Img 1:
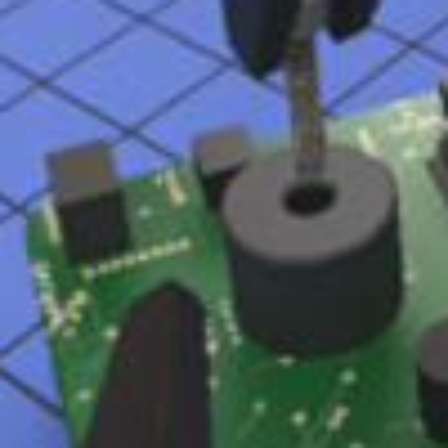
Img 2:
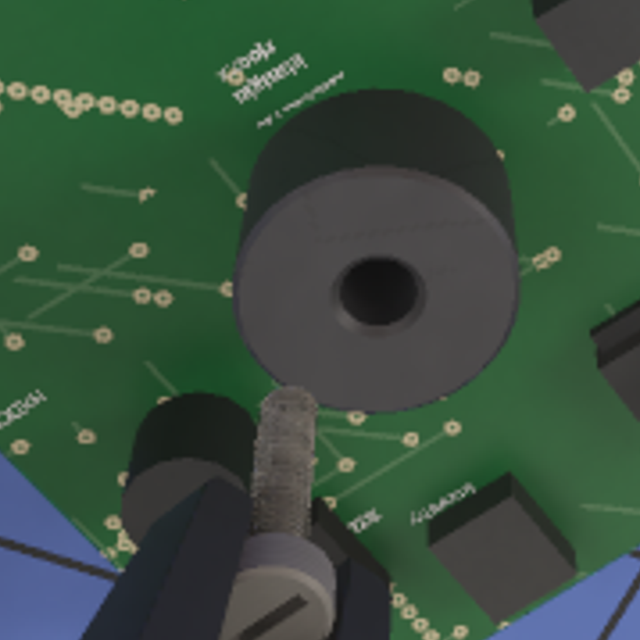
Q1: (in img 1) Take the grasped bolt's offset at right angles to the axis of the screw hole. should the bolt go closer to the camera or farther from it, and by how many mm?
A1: farther from the camera, 5.2 mm

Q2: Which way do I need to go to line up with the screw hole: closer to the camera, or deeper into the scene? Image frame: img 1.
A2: Deeper into the scene.
